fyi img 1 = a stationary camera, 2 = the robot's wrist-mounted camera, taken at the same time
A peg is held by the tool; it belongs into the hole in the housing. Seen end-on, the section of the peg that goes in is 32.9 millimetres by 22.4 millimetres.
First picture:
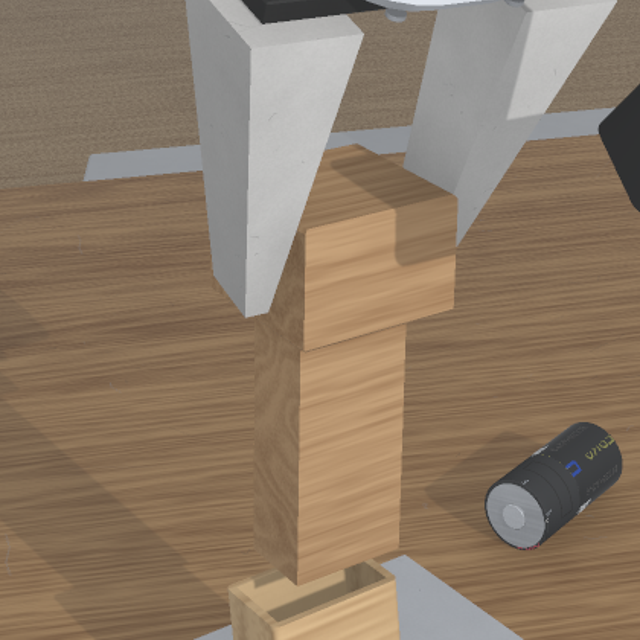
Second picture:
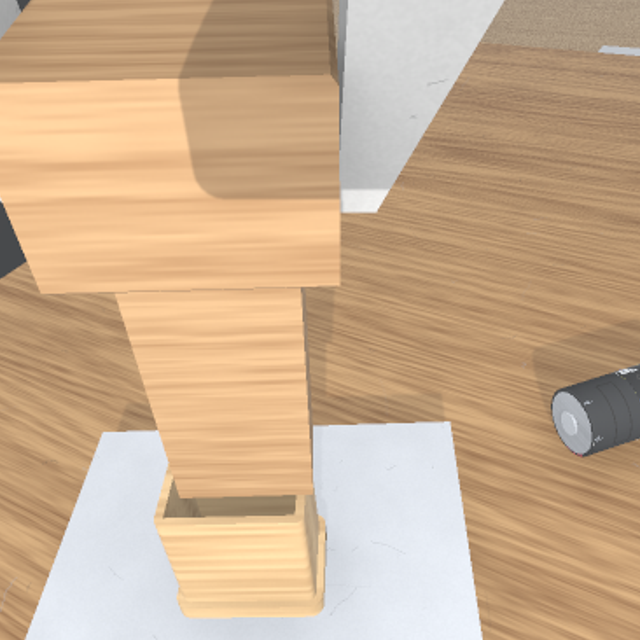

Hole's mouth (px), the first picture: (311, 582)
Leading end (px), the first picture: (326, 548)
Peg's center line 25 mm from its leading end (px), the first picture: (327, 468)
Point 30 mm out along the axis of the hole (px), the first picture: (302, 484)
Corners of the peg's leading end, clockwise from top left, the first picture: (253, 548), (353, 513), (398, 548), (297, 586)
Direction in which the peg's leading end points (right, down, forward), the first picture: [-0.06, 0.95, 0.32]
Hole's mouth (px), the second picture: (234, 480)
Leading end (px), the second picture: (249, 459)
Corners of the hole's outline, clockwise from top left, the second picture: (180, 449), (300, 445), (294, 515), (162, 518)
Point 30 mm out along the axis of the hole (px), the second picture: (214, 399)
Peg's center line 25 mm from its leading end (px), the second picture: (238, 395)
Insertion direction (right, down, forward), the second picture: [0.07, 0.75, 0.66]
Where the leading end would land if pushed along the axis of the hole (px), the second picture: (253, 480)
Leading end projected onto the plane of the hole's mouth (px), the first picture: (328, 576)
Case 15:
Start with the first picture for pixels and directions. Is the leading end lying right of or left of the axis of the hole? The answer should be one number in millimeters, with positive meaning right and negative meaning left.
4.8
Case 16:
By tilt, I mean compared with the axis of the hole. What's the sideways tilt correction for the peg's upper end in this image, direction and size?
Left, 5°
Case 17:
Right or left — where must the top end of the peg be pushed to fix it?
It must be pushed to the left.
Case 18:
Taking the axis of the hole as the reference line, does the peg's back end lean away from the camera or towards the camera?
Towards
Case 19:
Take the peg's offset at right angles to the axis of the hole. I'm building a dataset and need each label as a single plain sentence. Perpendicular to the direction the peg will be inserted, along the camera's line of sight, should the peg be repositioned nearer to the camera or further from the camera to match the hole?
It should be repositioned nearer to the camera.
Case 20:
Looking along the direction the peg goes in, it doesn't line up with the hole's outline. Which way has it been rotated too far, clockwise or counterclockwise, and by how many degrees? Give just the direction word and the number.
counterclockwise 3
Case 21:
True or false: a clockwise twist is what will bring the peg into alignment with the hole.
True
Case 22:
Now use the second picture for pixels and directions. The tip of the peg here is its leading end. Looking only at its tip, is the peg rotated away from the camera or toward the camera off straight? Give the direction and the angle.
Away from the camera, 6°
